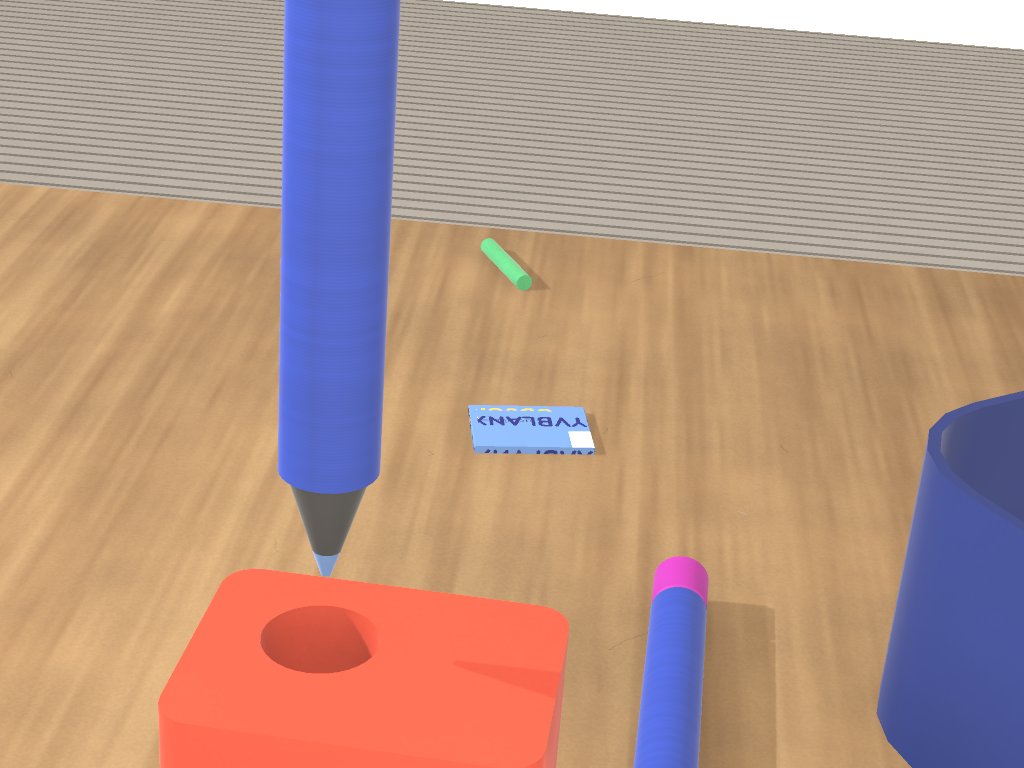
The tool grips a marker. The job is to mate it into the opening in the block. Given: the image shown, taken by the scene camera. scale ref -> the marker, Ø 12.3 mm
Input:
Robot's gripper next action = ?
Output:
It's lined up and straight, so guide it straight in.
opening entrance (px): (320,638)
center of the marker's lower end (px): (325,574)
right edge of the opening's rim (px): (380,638)
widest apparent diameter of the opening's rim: 120 px
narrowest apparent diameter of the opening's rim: 68 px
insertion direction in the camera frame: [-0.06, 0.90, 0.44]
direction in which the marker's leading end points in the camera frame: [-0.07, 0.90, 0.43]
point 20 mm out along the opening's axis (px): (323,500)
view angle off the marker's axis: 58°
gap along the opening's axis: 9.0 mm
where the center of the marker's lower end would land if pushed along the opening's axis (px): (324,634)
